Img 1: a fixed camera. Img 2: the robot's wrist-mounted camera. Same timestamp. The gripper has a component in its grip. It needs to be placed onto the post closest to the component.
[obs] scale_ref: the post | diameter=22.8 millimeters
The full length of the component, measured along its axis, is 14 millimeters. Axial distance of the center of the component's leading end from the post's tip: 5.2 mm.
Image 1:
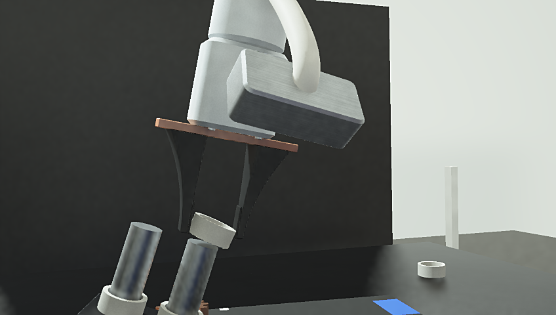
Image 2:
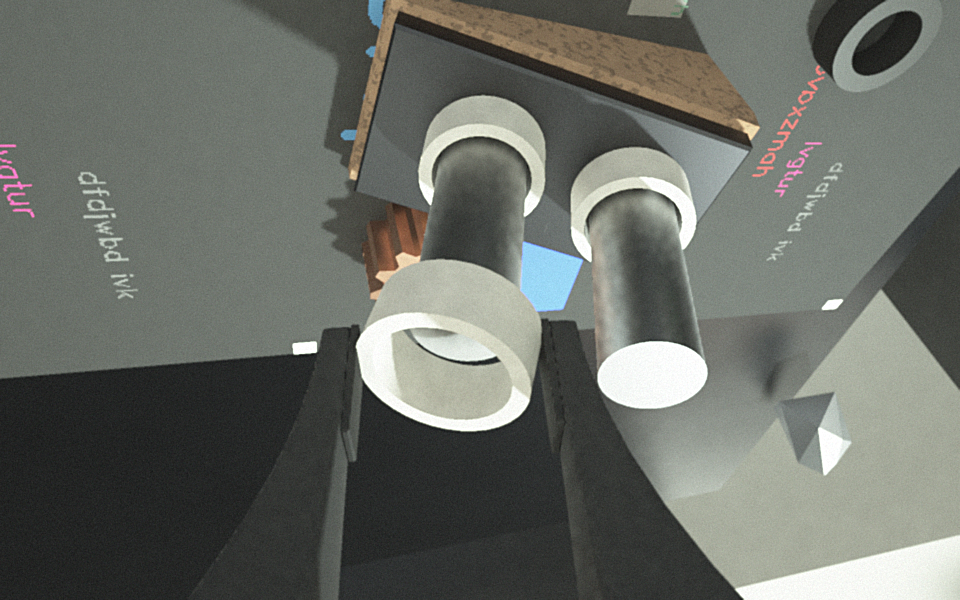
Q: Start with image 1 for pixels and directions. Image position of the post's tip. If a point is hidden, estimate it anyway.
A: (203, 243)
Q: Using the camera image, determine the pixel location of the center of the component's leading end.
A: (207, 239)
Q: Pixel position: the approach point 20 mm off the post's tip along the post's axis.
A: (211, 217)
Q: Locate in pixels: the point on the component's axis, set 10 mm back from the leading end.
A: (213, 226)
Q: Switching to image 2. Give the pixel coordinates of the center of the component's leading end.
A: (459, 322)
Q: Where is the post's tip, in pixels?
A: (463, 325)
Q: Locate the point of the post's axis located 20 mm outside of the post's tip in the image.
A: (453, 405)
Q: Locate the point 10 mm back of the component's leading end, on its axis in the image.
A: (446, 361)
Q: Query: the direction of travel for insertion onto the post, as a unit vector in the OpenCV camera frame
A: [0.07, -0.71, 0.70]
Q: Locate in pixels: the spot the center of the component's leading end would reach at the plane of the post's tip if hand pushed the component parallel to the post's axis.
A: (462, 302)
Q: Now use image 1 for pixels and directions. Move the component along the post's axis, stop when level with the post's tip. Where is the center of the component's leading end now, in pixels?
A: (205, 246)
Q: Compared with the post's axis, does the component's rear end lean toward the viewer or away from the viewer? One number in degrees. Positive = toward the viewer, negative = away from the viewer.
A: -2
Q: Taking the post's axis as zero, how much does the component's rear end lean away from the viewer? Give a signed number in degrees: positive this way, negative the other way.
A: +2
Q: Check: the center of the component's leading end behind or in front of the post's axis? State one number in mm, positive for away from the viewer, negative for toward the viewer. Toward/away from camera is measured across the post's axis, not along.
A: -6.2
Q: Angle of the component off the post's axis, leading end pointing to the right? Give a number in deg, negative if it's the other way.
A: -8
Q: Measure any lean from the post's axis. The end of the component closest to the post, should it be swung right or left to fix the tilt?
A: It should be swung right.
